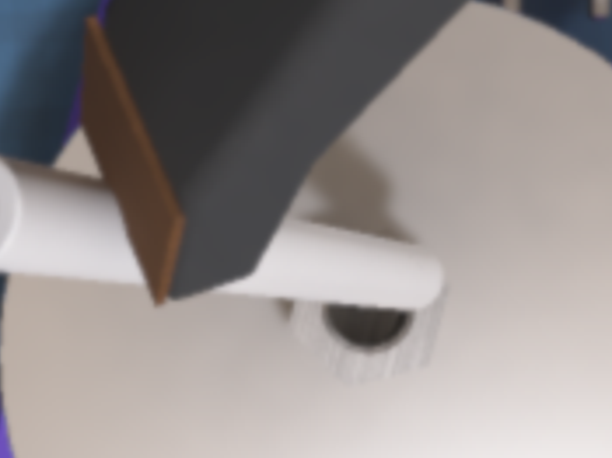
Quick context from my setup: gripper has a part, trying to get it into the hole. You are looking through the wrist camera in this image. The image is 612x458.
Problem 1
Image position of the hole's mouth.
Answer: (367, 308)
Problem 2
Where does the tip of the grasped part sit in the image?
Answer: (410, 277)
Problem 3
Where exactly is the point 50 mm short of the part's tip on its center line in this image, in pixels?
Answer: (276, 256)
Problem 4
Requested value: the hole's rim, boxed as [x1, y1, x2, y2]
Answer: [327, 268, 408, 347]
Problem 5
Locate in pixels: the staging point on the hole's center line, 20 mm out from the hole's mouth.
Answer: (372, 307)
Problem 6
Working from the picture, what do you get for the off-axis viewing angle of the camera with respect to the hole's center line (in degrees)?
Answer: 2°
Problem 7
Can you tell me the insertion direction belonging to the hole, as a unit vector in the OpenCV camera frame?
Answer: [0.20, 0.06, 0.98]
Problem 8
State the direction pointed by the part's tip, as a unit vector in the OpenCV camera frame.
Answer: [0.54, 0.08, 0.84]
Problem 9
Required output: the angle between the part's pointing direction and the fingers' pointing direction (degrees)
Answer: 37°
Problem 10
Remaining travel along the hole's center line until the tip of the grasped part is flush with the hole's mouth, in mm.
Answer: Can't tell exactly when looking along the axis: about 0 to 24 mm. A side view would help.
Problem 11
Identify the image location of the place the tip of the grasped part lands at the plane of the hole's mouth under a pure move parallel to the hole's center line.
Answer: (405, 279)
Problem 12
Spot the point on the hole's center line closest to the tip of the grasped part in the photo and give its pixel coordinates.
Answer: (370, 307)
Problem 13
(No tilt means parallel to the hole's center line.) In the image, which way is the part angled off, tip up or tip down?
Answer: Tip down
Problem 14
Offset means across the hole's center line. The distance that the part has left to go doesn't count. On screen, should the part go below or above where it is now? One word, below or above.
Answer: below
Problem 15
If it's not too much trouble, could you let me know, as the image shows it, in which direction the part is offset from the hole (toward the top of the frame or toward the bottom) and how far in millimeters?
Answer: Toward the top of the frame, 4 mm
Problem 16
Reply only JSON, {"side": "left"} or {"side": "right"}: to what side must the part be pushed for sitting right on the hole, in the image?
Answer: {"side": "left"}
